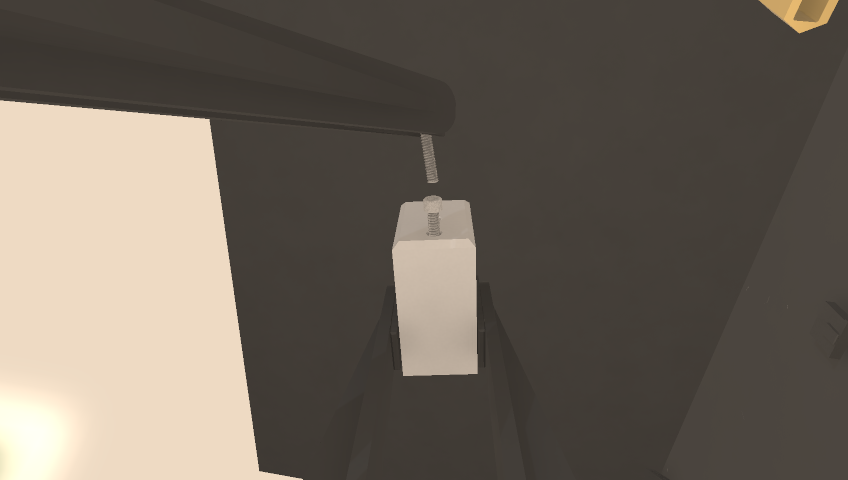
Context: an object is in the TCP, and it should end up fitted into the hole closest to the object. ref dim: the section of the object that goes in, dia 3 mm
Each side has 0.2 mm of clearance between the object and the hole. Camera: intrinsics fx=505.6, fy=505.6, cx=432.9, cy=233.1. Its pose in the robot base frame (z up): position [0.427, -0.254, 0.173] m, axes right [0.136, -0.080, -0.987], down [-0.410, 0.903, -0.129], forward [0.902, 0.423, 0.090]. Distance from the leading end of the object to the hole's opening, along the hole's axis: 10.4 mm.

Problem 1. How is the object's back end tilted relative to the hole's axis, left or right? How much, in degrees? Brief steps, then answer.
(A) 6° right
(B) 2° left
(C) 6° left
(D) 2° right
Tip at (433, 181)
10 mm back along its center line: (427, 143)
If it were straight, that would be at (431, 144)
The difference has a component of 4.0 px left
At about 3.95 px/mm, that's 4.0 / 3.95 = 1.0 mm
Its back end leans asin(1.0 / 10) = 6° that way, so its tip points right
Final answer: C
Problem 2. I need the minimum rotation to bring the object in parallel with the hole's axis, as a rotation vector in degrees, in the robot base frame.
[6, 0, -4]
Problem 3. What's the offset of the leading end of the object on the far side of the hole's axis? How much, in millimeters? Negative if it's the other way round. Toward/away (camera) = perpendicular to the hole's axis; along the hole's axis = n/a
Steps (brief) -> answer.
Tip at (433, 181), hole at (434, 218)
Gap along the axis ≈ 10.4 mm
Pushed straight in, it lands at (434, 218)
Its miss has a component of 0.1 px towards the camera
Scale that way ≈ 1.42 px/mm
Offset = 0.1 / 1.42 = 0.1 mm
Final answer: -0.1
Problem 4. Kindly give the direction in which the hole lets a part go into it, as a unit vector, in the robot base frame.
[0.00, 0.99, -0.13]
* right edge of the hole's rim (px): (441, 218)
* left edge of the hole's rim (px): (428, 219)
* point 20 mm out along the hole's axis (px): (431, 145)
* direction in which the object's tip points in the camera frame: [0.15, 0.93, 0.33]
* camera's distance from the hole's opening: 13.6 cm
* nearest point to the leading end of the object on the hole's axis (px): (432, 181)
